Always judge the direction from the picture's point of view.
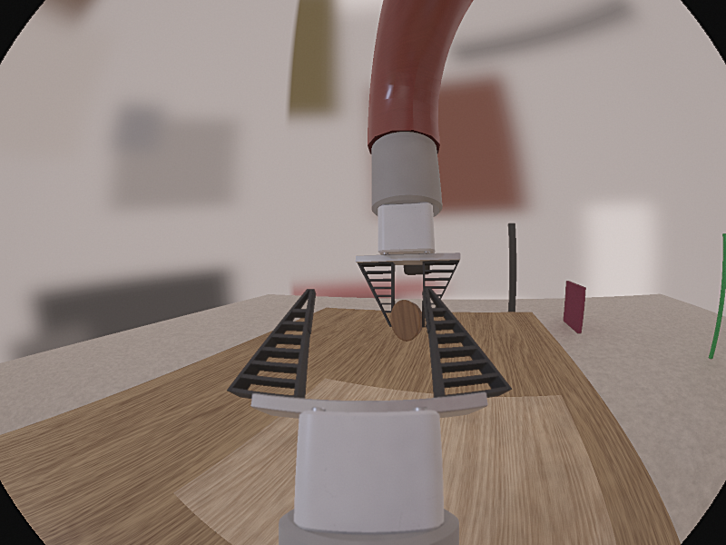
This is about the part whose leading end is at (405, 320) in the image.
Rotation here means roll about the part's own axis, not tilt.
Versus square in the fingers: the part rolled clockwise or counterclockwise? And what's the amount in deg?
counterclockwise, 9.3 degrees
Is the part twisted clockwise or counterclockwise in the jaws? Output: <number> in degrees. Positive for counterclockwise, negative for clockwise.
9.3
